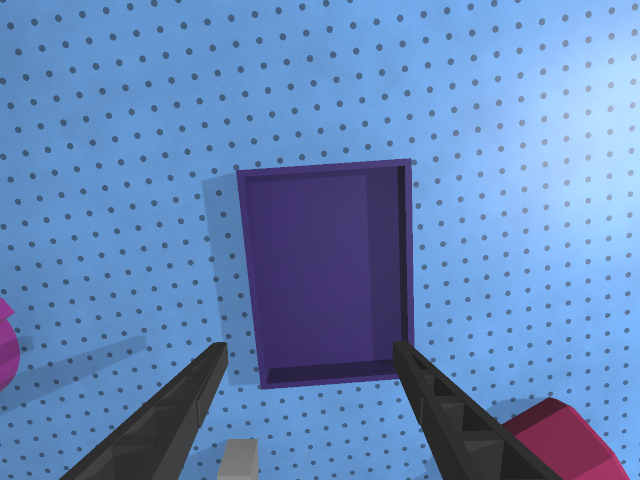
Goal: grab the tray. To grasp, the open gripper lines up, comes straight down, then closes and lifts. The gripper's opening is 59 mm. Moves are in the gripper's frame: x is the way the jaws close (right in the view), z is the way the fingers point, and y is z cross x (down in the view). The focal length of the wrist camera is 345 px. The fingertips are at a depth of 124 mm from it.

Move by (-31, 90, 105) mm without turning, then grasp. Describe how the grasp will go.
The fingers miss it, and close on air.
